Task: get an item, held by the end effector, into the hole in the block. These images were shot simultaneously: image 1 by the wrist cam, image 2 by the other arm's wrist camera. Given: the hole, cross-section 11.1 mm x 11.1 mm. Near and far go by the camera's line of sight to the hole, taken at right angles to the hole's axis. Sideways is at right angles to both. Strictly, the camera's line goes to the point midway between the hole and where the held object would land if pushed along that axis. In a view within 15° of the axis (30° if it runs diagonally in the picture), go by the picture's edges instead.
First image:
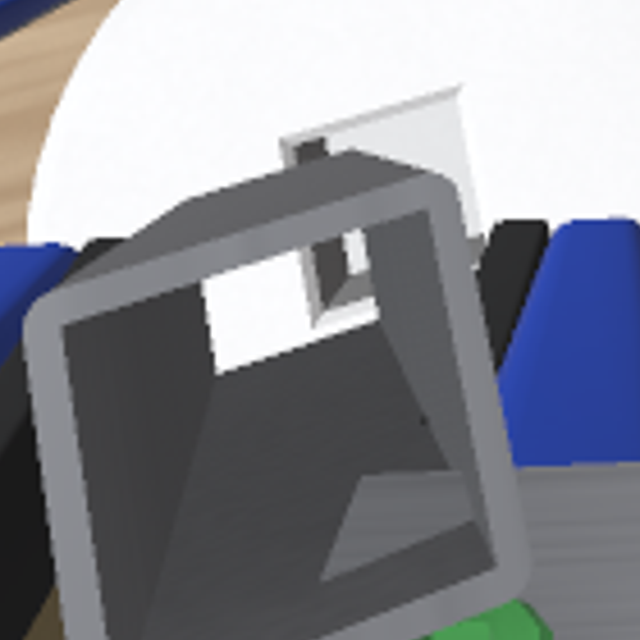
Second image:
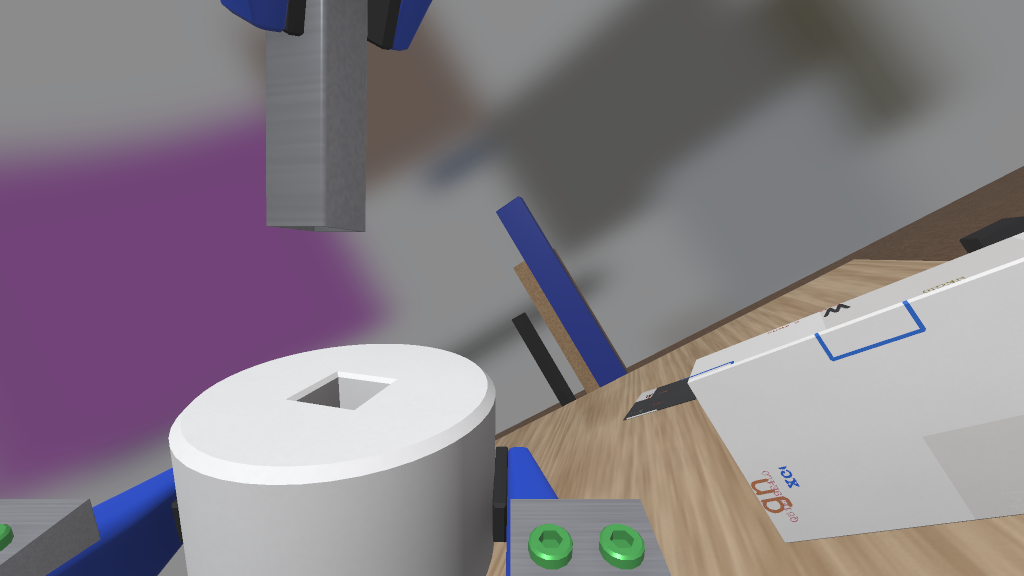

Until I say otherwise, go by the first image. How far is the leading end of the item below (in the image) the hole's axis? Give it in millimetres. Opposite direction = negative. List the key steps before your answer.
Tip at (285, 266), hole at (390, 203)
Gap along the axis ≈ 26.9 mm
Pushed straight in, it lands at (336, 216)
Its miss has a component of 11.3 px toward the bottom of the picture
Scale that way ≈ 15.81 px/mm
Offset = 11.3 / 15.81 = 0.7 mm
Final answer: 0.7
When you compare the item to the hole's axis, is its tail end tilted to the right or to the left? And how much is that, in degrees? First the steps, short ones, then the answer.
Tip at (285, 266)
50 mm back along its center line: (283, 362)
If it were straight, that would be at (77, 471)
The difference has a component of 192.1 px to the right
At about 33.41 px/mm, that's 192.1 / 33.41 = 5.7 mm
Its tail end leans asin(5.7 / 50) = 7° that way, so its tip points to the left
Final answer: right, 7°
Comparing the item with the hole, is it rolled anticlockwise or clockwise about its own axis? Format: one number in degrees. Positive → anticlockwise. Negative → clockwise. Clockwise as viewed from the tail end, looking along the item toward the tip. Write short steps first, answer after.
Across its tip, its midline runs from (188, 297) to (378, 236)
Matched to the hole, that would run from (188, 297) to (378, 236)
So it's rolled about 0°
Final answer: 0
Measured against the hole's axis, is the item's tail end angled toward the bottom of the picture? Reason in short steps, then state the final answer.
Tip at (285, 266)
50 mm back along its center line: (283, 362)
If it were straight, that would be at (77, 471)
The difference has a component of 99.2 px toward the top of the picture
At about 35.04 px/mm, that's 99.2 / 35.04 = 2.8 mm
Its tail end leans asin(2.8 / 50) = 3° that way, so its tip points toward the bottom of the picture
Final answer: no
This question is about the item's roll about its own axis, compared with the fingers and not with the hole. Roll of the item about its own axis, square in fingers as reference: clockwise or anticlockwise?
anticlockwise
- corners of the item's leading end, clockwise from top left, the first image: (172, 203), (361, 145), (395, 329), (204, 395)
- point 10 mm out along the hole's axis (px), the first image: (377, 218)
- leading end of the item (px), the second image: (318, 229)
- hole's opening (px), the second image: (344, 388)
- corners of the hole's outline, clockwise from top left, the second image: (292, 398), (338, 373), (391, 380), (353, 407)
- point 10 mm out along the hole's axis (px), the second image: (341, 331)
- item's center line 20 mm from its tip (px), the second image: (318, 92)
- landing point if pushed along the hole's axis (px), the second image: (329, 397)
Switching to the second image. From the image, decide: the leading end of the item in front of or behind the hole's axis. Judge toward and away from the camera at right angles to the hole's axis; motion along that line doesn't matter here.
in front
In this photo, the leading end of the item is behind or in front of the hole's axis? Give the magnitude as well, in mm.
in front, 2.6 mm
